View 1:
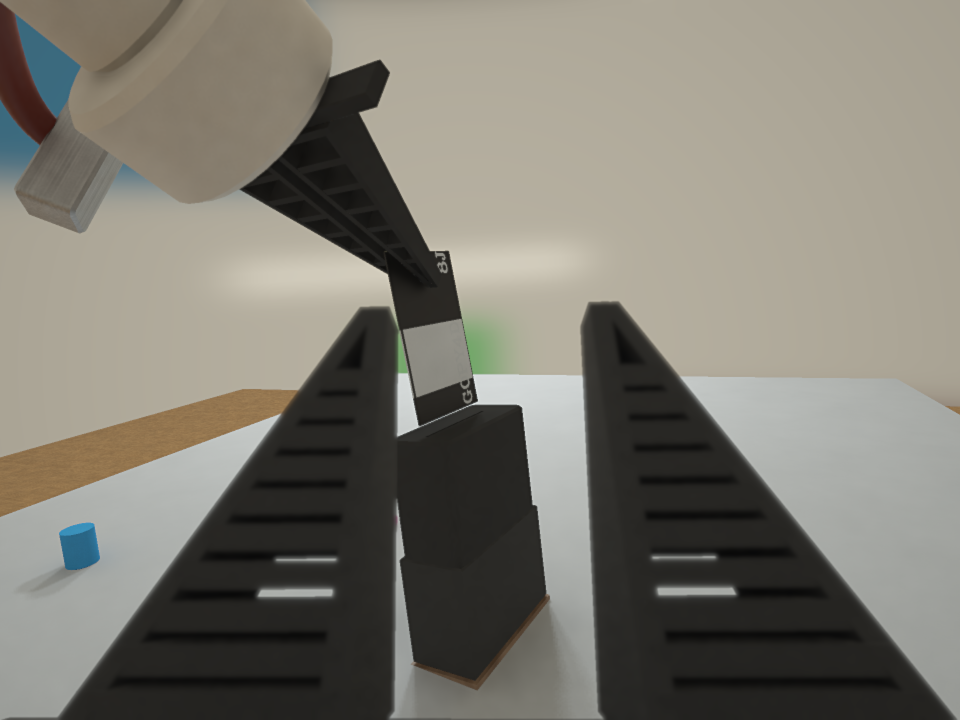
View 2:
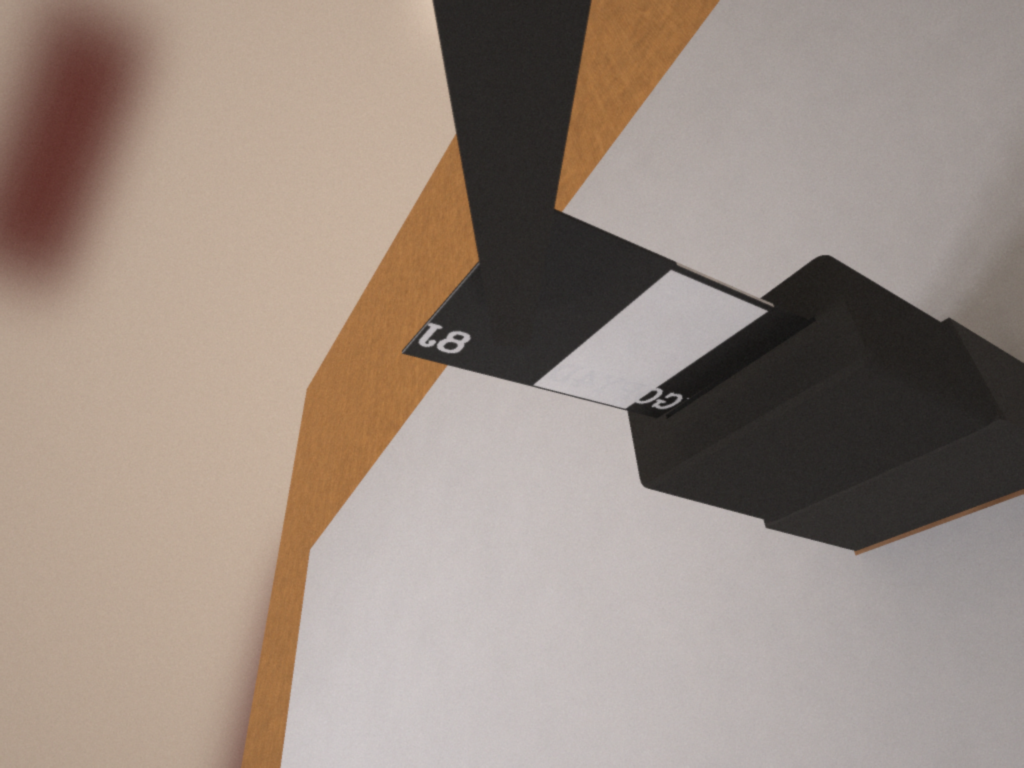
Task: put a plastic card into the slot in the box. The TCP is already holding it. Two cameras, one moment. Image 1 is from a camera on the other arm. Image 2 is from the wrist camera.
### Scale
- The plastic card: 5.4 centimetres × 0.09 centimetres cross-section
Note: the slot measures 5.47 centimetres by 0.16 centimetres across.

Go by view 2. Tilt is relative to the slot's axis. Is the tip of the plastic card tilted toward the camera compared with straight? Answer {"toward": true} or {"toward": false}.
{"toward": false}

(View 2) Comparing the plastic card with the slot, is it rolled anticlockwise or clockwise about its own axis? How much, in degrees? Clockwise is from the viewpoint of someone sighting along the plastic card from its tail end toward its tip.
clockwise, 1.0 degrees

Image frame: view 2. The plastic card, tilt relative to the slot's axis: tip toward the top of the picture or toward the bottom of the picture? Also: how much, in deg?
up, 2.8 degrees

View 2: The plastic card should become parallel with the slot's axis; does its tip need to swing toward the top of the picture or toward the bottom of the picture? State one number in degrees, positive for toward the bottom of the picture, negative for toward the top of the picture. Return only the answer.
2.8

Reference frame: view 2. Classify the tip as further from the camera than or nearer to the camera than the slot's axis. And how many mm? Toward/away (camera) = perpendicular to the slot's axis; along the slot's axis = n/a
nearer, 3 mm
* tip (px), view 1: [450, 413]
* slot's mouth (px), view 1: [457, 422]
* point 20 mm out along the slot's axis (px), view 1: [452, 385]
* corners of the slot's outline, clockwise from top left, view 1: [426, 436], [481, 411], [483, 411], [428, 436]
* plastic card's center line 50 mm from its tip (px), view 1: [432, 319]
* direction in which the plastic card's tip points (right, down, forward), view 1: [0.19, 0.98, 0.08]
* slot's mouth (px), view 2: [733, 372]
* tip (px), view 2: [725, 373]
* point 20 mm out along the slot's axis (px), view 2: [683, 351]
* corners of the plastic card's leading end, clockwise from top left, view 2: [660, 413], [803, 322], [804, 325], [660, 416]
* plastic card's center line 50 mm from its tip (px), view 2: [588, 328]
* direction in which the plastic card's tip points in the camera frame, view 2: [0.82, 0.21, 0.53]
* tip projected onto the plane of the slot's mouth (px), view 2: [738, 379]
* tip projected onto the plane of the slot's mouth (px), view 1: [451, 423]
